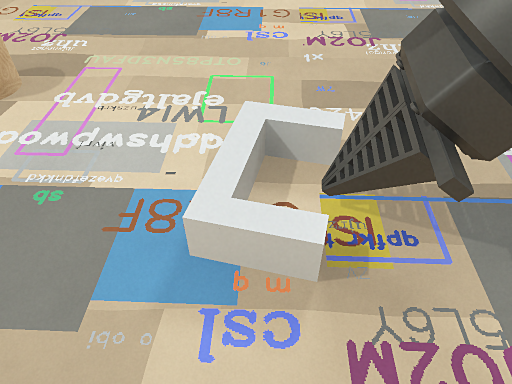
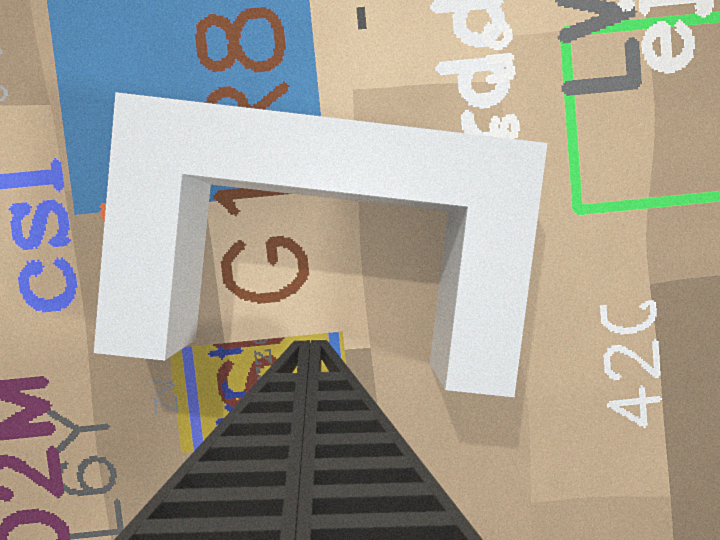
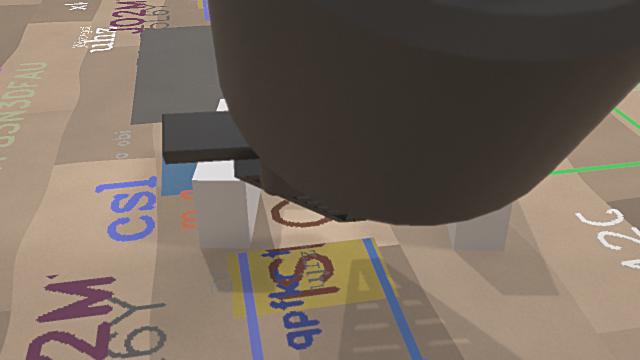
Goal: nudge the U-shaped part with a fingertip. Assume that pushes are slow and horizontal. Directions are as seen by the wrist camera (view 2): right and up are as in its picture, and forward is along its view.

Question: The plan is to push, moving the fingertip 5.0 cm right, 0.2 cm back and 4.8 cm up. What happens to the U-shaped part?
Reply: It slides, and turns counterclockwise by about 35° (seen from above).
